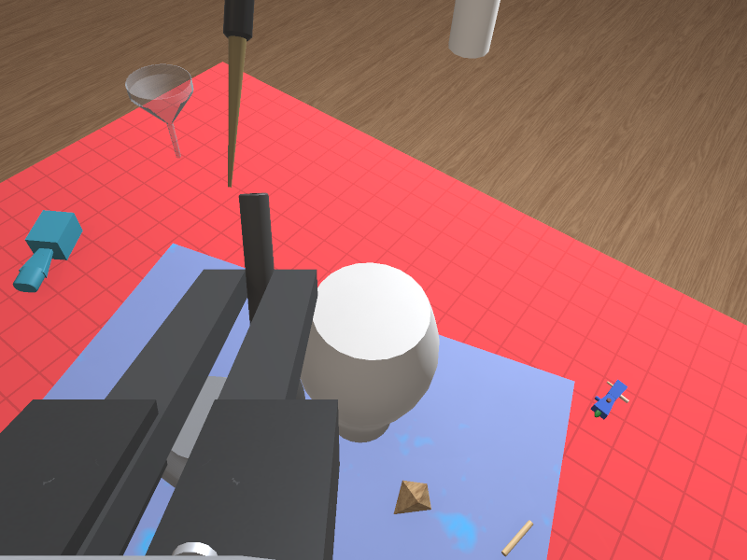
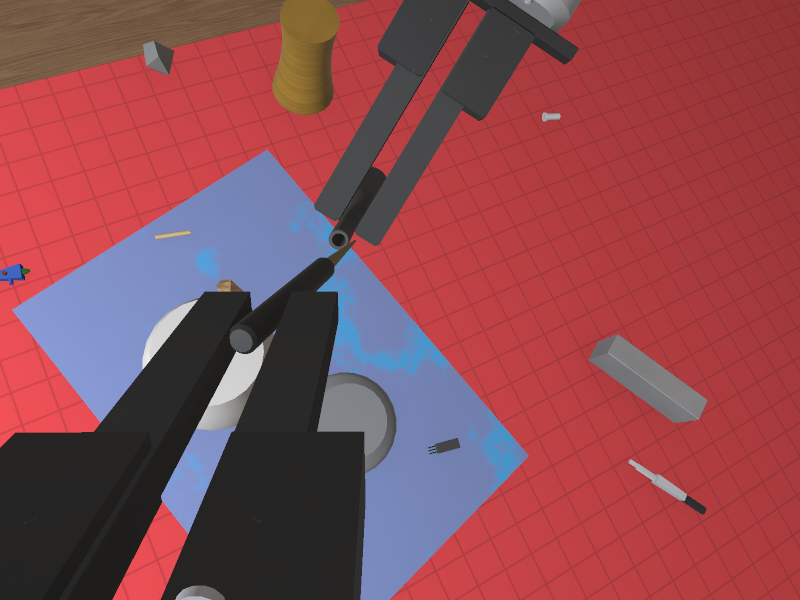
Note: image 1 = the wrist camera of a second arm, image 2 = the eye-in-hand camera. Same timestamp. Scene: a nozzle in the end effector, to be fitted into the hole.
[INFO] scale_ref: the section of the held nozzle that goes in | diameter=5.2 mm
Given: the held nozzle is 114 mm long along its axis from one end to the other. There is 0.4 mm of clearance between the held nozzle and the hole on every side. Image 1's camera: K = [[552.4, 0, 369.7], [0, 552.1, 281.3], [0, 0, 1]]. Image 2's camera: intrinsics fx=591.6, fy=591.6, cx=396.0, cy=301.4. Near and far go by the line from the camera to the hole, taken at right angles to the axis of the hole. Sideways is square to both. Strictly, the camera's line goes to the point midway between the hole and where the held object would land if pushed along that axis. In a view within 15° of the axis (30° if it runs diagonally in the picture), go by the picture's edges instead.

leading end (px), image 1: [229, 187]
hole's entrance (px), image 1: [253, 193]
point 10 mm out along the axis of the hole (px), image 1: [250, 161]
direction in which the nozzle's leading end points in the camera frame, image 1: [-0.09, 0.98, 0.16]
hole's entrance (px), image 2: [338, 240]
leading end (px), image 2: [354, 240]
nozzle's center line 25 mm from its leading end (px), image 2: [338, 255]
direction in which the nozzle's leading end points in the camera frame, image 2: [0.20, -0.32, 0.93]
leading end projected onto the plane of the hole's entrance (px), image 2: [355, 239]
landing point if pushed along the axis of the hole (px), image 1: [230, 195]

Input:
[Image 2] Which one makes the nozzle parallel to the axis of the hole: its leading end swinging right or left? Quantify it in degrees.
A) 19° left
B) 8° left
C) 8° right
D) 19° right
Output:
B

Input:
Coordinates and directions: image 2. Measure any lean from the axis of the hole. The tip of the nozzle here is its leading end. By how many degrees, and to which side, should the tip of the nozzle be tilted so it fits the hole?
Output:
8° to the left

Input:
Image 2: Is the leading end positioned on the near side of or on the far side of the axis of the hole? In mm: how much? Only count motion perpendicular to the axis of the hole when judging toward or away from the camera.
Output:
3.9 mm to the near side
